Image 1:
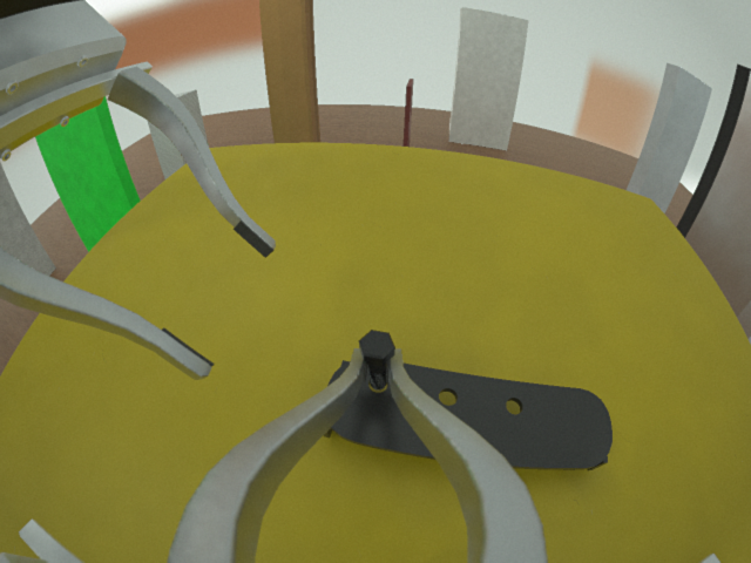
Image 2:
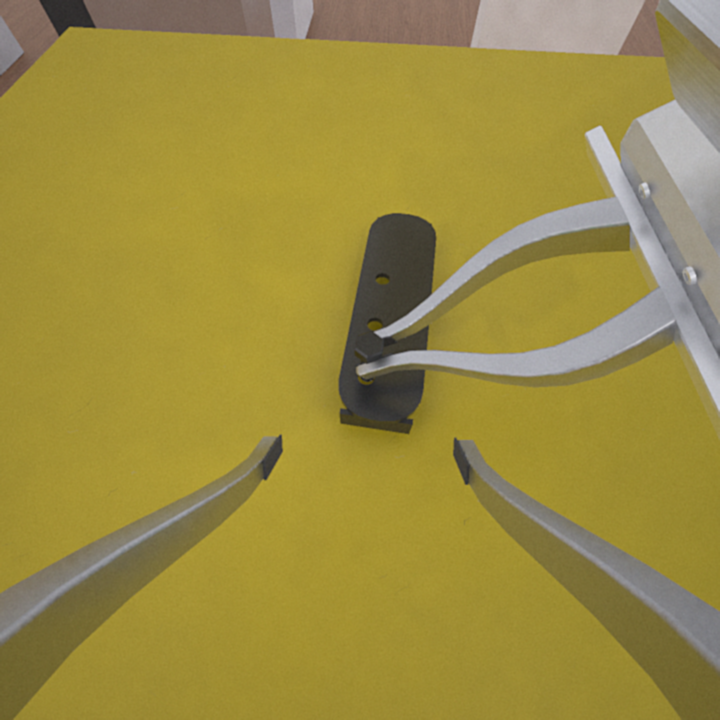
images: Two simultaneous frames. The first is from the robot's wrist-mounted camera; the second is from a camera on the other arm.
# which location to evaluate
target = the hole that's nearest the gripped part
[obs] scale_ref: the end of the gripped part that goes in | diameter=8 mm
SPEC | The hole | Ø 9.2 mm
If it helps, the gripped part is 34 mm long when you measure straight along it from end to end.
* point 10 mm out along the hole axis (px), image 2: (366, 367)
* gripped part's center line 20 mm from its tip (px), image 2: (368, 357)
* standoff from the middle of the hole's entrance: 2 mm
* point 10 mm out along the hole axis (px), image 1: (378, 374)
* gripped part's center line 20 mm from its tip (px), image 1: (377, 361)
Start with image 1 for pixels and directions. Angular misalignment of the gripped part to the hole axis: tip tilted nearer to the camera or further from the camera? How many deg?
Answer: 0°
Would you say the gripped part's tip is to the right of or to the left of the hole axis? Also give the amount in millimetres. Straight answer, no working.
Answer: 0 mm
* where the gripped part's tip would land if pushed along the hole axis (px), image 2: (367, 376)
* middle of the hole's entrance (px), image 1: (378, 383)
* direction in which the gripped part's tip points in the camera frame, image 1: [0.03, 0.70, 0.71]
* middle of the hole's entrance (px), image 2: (366, 376)
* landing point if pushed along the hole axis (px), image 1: (378, 384)
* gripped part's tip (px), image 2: (367, 375)
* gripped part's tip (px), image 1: (378, 383)
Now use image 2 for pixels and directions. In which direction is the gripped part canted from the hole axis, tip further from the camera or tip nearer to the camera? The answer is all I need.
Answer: further
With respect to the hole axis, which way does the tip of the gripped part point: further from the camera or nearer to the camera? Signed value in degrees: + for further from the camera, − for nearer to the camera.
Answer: +2
